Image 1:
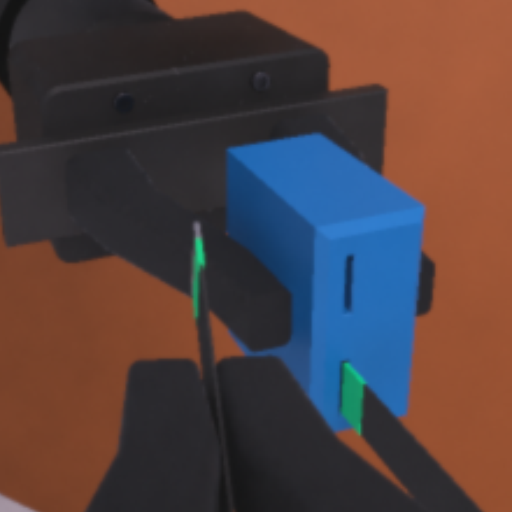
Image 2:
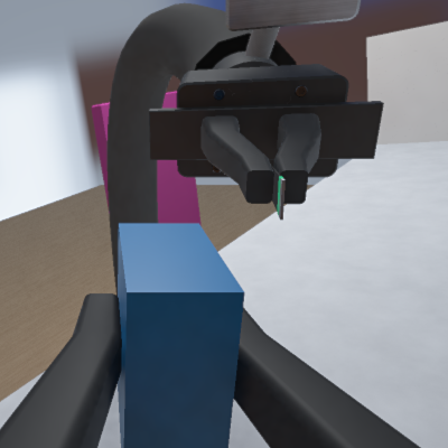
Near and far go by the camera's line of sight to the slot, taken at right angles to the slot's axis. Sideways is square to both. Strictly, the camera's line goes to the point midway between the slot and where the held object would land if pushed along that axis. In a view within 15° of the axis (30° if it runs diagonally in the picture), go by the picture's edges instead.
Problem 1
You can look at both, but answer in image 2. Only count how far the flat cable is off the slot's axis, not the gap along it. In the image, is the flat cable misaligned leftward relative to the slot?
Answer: No
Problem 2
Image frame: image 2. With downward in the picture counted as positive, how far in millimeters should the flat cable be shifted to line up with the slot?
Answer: +14.4 mm
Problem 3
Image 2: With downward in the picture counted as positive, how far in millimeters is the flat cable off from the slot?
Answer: -14.4 mm
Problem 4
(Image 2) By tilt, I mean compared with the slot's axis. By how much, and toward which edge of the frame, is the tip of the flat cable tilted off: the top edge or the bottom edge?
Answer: 6° toward the top edge
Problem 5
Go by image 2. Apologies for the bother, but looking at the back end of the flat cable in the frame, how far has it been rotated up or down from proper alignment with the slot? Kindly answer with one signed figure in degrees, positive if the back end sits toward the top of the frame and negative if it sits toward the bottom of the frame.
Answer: -6°
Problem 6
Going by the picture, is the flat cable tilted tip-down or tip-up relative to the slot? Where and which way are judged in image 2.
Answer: tip-up
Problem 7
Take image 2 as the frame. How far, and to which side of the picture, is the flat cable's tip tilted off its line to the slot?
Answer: 17° to the left
